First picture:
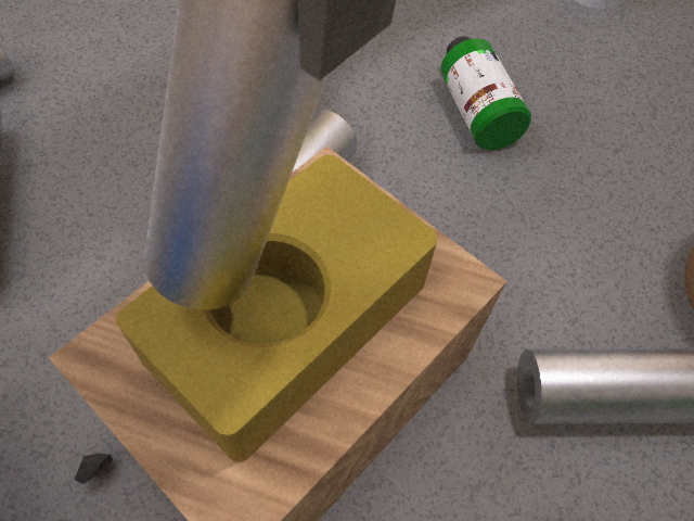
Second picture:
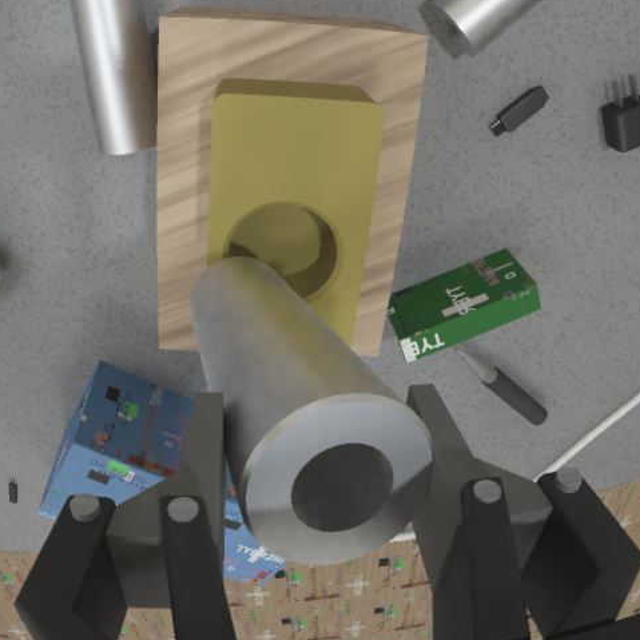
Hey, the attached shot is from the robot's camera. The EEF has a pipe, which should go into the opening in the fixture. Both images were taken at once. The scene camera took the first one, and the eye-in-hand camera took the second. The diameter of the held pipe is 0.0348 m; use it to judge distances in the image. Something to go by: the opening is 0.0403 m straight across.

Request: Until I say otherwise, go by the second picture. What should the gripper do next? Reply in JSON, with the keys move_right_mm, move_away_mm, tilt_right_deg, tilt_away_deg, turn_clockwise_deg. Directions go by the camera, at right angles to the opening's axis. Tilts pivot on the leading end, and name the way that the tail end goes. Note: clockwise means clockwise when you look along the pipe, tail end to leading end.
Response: {"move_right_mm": 17.1, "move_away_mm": -11.1, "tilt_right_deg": -10, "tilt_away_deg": 15, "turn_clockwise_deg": 0}

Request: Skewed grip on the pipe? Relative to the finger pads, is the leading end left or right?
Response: Left
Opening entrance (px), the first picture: (265, 286)
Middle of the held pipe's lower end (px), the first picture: (200, 264)
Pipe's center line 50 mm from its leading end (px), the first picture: (228, 153)
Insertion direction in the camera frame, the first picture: [-0.03, 0.52, 0.85]
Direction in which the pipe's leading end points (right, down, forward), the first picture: [-0.32, 0.59, 0.75]
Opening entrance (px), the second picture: (283, 258)
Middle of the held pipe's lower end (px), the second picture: (238, 304)
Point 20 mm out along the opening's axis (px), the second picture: (287, 284)
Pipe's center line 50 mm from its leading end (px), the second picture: (264, 351)
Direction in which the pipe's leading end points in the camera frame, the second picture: [-0.15, -0.13, 0.98]
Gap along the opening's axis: 12.2 mm
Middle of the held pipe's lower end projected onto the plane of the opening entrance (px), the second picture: (238, 287)
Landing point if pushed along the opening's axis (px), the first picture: (206, 282)
